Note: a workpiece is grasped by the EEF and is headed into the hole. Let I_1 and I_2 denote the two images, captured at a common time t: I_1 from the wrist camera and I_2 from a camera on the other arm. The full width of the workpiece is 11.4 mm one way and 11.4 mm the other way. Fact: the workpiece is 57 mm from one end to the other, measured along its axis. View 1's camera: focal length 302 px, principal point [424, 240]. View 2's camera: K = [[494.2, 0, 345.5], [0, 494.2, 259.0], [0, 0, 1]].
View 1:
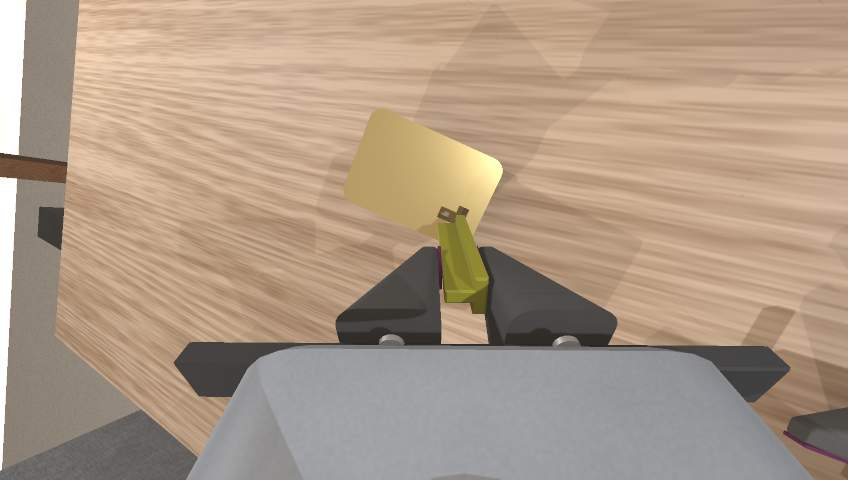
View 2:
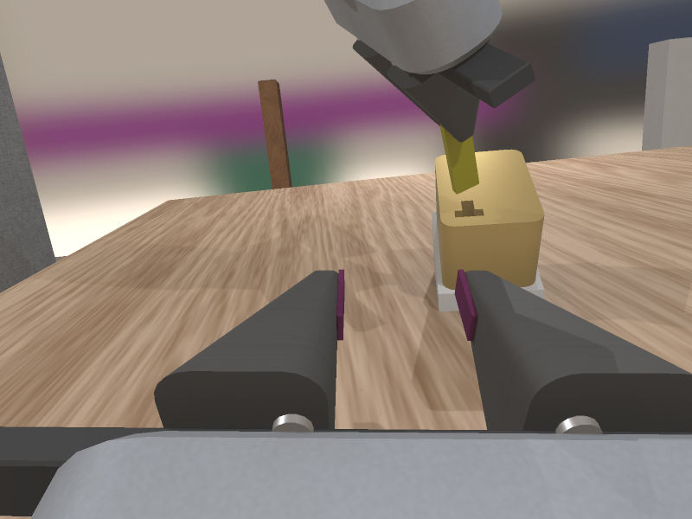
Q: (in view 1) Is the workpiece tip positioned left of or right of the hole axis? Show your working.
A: Tip at [450, 227], hole at [451, 216]
Gap along the axis ≈ 13.7 mm
Pushed straight in, it lands at [448, 222]
Its miss has a component of 2.5 px left
Scale that way ≈ 2.07 px/mm
Offset = 2.5 / 2.07 = 1.2 mm
Answer: left

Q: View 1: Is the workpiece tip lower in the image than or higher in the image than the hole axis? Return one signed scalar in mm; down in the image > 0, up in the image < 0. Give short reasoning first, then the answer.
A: Tip at [450, 227], hole at [451, 216]
Gap along the axis ≈ 13.7 mm
Pushed straight in, it lands at [448, 222]
Its miss has a component of 5.6 px down in the image
Scale that way ≈ 2.05 px/mm
Offset = 5.6 / 2.05 = 2.7 mm
Answer: +2.7

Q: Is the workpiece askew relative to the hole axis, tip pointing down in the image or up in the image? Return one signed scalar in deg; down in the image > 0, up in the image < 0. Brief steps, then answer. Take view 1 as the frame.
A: Tip at [450, 227]
50 mm back along its center line: [463, 285]
If it were straight, that would be at [462, 256]
The difference has a component of 29.2 px down in the image
At about 3.39 px/mm, that's 29.2 / 3.39 = 8.6 mm
Its tail end leans asin(8.6 / 50) = 10° that way, so its tip points up in the image
Answer: -10

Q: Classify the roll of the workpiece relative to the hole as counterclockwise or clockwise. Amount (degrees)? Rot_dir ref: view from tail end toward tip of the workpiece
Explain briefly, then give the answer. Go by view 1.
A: Across its tip, its midline runs from [439, 227] to [462, 226]
Matched to the hole, that would run from [440, 222] to [461, 231]
So it's rolled about 24° counterclockwise
Answer: counterclockwise, 24 degrees

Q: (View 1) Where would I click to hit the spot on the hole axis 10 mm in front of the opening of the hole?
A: [452, 219]

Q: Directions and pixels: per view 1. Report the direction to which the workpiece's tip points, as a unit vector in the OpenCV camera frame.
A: [0.01, -0.37, 0.93]

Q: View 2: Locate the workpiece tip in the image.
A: [461, 184]

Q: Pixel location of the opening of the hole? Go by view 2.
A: [468, 208]

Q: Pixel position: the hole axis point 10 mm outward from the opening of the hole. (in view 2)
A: [468, 190]

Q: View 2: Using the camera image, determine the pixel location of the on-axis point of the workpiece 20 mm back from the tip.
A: [455, 147]

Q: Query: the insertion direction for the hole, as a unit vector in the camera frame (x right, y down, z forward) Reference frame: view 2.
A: [0.14, 0.76, 0.64]

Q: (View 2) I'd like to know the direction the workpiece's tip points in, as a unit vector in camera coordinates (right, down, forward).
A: [0.30, 0.69, 0.66]

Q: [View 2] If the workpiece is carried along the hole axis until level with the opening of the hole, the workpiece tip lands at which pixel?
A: [461, 208]

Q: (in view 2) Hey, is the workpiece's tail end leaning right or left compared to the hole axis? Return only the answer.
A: left

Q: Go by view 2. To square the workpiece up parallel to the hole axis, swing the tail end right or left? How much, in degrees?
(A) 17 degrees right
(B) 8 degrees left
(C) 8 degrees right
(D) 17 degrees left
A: C
